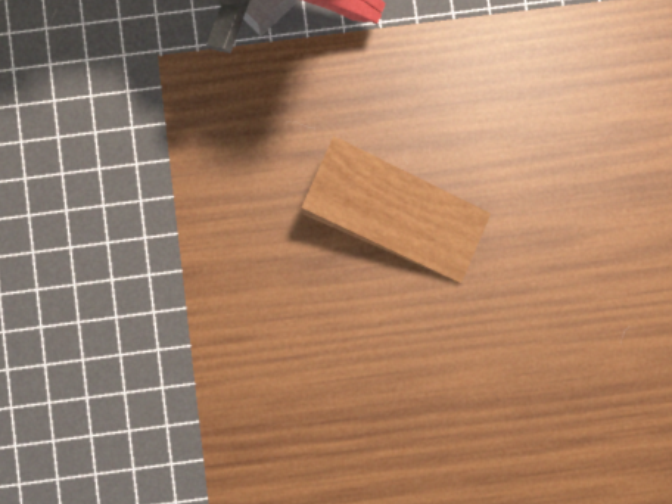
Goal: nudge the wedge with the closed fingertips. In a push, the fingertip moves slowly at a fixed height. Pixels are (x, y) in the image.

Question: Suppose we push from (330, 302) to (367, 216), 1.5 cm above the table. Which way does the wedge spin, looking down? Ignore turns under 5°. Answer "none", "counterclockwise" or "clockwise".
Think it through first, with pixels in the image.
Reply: In the image, it goes mostly up.
The center of mass is at (375, 202).
The push's line passes through the center of mass.
Pushing up, through the center of mass, slides it with almost no turn.
Answer: none
